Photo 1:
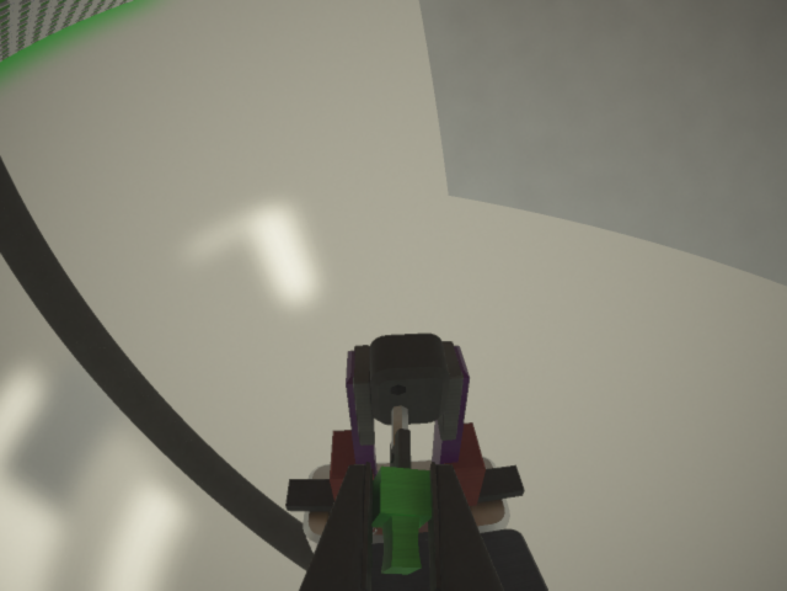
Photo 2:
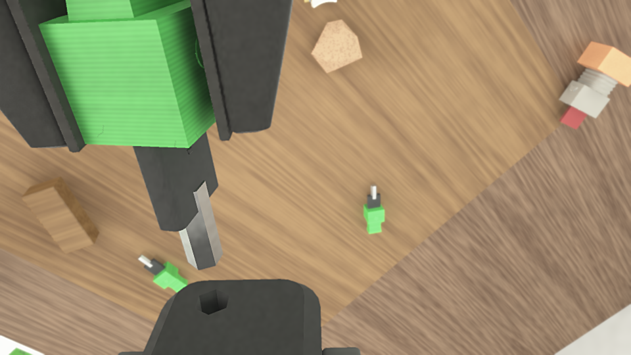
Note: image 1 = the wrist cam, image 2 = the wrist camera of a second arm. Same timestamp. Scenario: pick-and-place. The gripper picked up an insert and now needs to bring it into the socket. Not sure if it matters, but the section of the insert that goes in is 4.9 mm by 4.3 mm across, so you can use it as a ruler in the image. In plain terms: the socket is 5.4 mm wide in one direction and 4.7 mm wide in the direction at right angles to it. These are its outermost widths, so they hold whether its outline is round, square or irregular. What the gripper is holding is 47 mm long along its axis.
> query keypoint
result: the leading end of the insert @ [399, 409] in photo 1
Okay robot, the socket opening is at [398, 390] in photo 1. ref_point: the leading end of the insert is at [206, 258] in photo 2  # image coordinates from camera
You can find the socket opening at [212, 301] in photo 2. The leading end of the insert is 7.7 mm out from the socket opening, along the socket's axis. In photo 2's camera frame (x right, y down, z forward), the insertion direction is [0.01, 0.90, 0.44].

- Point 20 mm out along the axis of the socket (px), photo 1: [402, 446]
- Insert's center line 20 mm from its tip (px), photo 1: [399, 472]
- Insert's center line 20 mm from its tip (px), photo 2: [171, 132]
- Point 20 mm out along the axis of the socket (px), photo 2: [193, 183]
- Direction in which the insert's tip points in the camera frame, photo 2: [0.08, 0.86, 0.50]
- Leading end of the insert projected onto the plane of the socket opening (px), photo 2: [212, 300]
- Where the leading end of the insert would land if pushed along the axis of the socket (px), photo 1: [397, 389]
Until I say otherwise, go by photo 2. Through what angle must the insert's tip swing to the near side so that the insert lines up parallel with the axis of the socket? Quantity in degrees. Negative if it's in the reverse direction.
+3.0
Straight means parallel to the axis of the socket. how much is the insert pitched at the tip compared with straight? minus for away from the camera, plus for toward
-3.0°
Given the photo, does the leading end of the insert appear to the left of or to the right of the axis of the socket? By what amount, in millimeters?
0.1 mm right
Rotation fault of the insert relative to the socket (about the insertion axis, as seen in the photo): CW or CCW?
CW
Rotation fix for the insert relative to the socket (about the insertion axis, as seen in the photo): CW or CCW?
CCW
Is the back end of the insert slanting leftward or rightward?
It slants leftward.
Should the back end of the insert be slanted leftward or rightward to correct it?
It should be slanted rightward.
